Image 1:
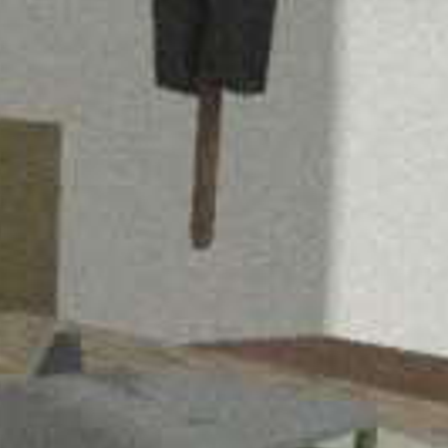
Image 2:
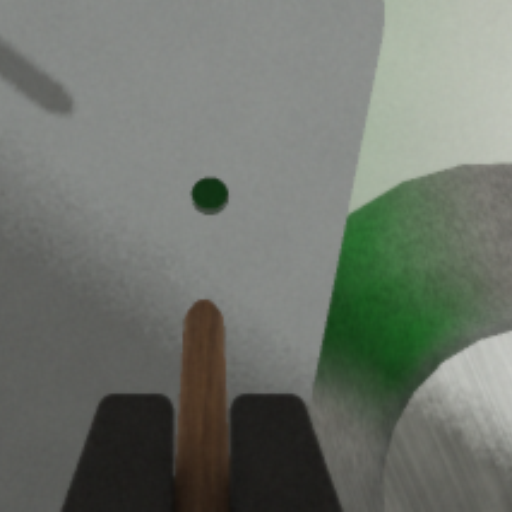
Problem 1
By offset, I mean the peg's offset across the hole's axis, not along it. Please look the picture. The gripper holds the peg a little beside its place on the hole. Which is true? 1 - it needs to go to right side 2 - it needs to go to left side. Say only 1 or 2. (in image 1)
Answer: 1

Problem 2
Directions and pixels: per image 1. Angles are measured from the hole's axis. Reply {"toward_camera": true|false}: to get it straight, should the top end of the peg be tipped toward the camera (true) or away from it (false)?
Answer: {"toward_camera": true}

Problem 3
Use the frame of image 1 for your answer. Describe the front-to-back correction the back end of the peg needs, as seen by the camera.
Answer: Leaning toward the camera

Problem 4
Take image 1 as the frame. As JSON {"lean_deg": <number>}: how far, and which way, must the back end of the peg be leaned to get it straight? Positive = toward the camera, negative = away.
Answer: {"lean_deg": 4}

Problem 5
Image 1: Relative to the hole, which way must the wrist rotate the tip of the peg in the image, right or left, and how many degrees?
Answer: Right, 2 degrees

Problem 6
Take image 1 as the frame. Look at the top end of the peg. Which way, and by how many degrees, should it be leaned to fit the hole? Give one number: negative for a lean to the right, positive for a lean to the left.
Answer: +2°
